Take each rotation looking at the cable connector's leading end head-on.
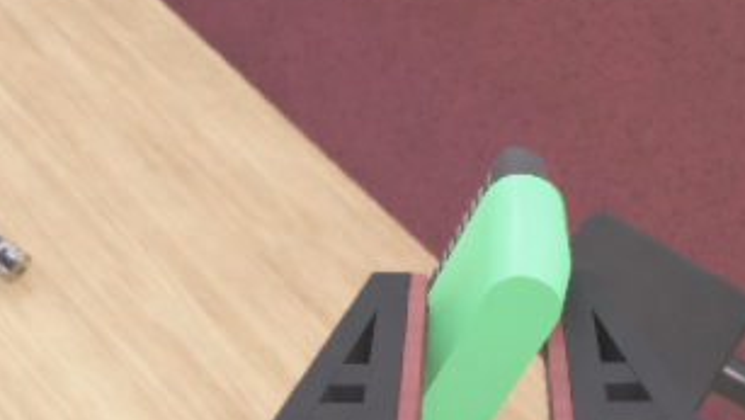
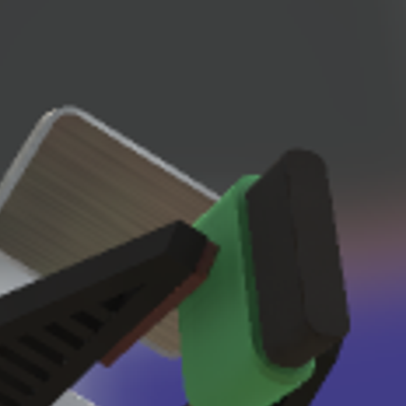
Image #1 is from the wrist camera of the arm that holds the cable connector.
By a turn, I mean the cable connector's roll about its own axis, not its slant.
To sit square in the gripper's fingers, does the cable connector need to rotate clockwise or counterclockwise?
Clockwise

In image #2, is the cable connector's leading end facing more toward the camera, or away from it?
Toward

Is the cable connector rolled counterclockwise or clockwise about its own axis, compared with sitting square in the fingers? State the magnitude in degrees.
Counterclockwise, 27 degrees
